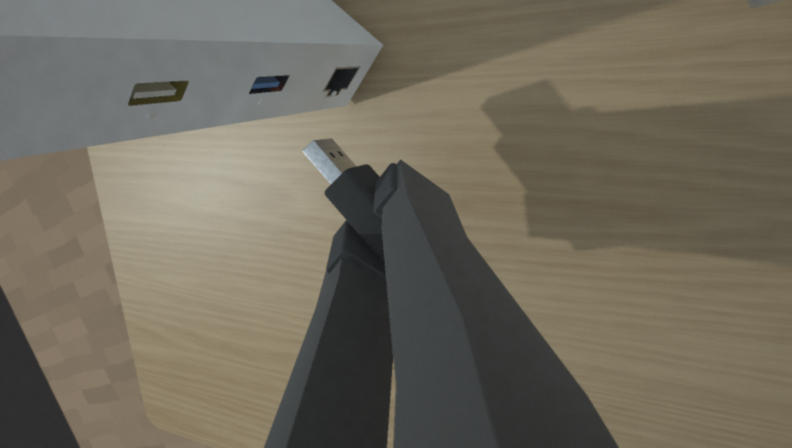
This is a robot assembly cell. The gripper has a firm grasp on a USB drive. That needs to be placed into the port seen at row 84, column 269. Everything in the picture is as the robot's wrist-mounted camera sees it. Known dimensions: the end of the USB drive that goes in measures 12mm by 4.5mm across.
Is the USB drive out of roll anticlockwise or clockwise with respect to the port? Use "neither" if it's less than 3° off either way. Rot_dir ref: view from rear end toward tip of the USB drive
Clockwise
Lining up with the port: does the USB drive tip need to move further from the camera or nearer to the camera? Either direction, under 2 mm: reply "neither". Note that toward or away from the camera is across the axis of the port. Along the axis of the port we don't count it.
Nearer
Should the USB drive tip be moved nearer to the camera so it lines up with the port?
Yes
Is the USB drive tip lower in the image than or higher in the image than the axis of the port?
Lower
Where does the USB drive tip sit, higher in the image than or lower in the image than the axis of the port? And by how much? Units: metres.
Lower, 0.0029 m
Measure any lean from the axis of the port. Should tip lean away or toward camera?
away
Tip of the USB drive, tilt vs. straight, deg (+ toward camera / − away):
6°
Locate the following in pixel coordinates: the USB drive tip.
[317, 144]
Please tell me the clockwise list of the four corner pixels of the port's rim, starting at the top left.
[256, 76], [290, 74], [281, 91], [248, 94]
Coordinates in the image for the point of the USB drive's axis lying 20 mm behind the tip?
[365, 199]
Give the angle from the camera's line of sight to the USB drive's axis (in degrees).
75°
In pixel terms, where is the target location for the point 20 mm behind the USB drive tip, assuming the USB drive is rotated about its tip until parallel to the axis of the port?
[370, 193]
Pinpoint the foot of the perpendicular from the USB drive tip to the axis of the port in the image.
[307, 119]
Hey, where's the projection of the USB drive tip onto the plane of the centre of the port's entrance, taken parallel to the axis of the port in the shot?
[283, 112]
